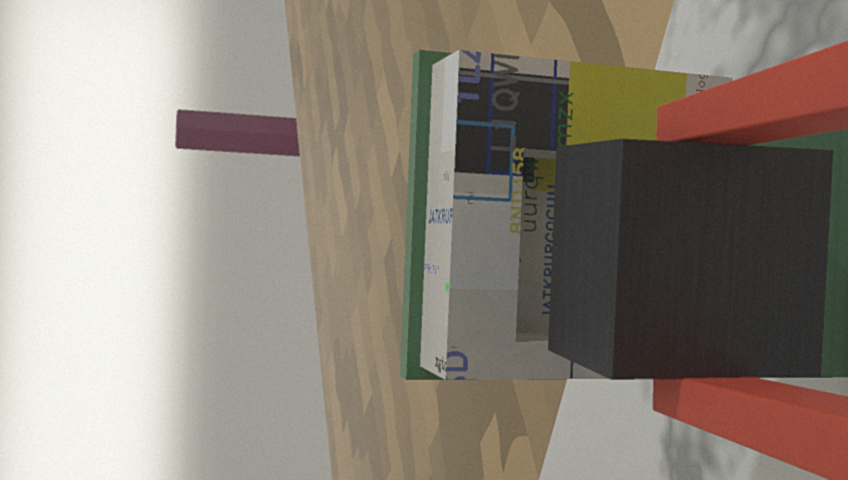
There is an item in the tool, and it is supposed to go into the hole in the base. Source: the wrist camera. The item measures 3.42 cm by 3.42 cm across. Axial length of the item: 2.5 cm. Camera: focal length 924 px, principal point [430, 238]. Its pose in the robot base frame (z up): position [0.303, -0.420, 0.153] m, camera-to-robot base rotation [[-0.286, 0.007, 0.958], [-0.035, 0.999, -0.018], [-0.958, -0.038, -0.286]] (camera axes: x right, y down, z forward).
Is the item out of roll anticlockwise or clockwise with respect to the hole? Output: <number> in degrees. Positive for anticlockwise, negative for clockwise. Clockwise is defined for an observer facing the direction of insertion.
+1
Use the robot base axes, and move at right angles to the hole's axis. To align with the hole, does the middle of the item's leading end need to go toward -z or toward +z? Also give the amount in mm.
0.3 mm -z
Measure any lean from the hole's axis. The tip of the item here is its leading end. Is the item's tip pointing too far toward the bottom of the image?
No
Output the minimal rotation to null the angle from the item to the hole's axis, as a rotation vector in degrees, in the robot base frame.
[0, -3, 2]
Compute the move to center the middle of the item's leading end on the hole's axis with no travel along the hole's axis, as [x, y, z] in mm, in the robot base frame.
[0.0, 0.0, -0.3]
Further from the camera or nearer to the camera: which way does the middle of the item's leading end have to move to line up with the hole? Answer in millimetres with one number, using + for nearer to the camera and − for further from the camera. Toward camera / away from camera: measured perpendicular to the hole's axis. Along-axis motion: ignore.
-0.3
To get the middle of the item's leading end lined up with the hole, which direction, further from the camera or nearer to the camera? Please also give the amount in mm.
0.3 mm further
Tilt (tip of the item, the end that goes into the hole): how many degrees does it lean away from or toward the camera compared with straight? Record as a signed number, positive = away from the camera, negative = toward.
3°
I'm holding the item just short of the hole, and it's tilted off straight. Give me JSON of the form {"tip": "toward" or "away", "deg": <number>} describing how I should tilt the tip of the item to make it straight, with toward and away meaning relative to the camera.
{"tip": "toward", "deg": 3}
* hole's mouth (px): [606, 248]
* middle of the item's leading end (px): [645, 251]
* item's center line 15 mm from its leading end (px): [689, 257]
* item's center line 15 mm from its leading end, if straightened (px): [694, 253]
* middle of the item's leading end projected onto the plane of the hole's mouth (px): [605, 248]
